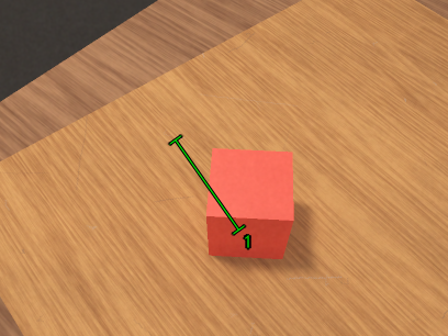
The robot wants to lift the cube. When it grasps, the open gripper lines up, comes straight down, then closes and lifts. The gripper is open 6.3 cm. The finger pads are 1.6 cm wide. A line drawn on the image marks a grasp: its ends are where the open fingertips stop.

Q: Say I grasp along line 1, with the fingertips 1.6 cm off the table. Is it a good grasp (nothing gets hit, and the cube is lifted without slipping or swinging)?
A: No.
